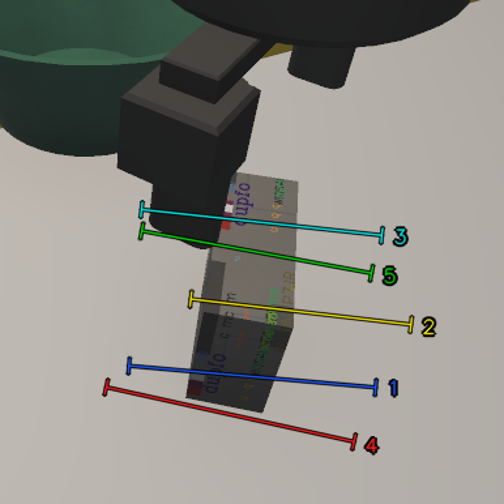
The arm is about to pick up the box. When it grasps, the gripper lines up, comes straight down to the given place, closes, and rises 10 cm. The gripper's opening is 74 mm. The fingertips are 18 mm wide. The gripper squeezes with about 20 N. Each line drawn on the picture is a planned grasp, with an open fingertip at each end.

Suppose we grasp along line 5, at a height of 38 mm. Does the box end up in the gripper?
Yes
